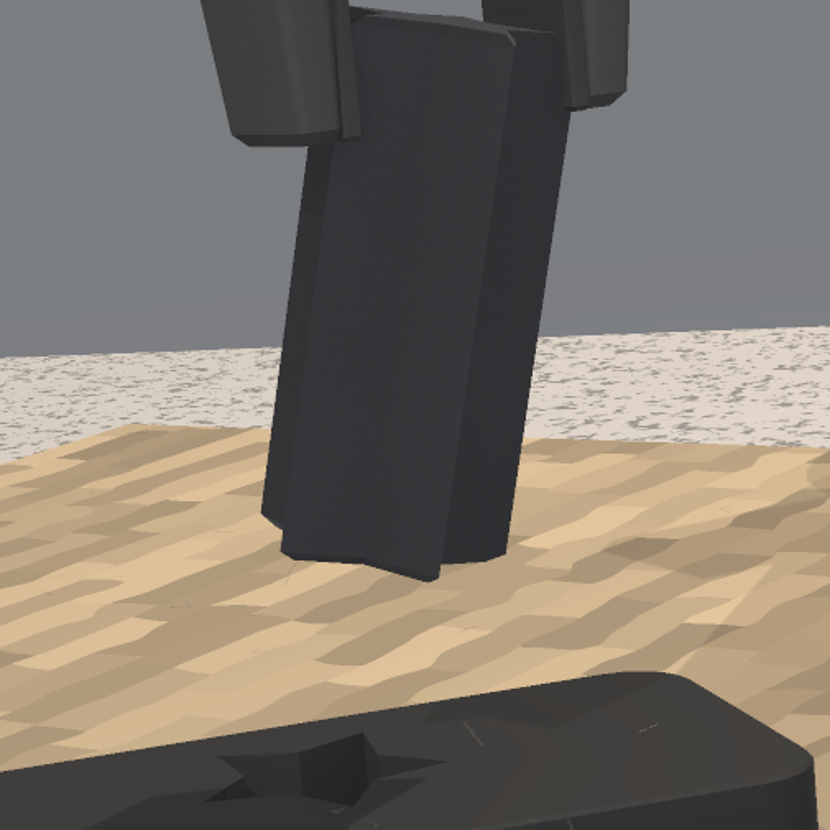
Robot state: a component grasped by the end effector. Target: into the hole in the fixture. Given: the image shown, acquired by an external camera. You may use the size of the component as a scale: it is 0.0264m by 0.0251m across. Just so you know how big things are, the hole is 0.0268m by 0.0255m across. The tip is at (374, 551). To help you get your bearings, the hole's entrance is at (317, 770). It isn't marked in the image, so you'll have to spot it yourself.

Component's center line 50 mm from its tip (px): (440, 73)
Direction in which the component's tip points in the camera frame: [-0.12, 0.97, 0.21]
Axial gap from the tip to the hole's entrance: 22.9 mm
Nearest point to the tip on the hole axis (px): (296, 560)
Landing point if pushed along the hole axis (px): (394, 762)
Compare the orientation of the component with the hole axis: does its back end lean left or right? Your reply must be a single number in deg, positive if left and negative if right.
-13
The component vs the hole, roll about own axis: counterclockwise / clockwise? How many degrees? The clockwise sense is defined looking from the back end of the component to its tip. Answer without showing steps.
Counterclockwise, 11°
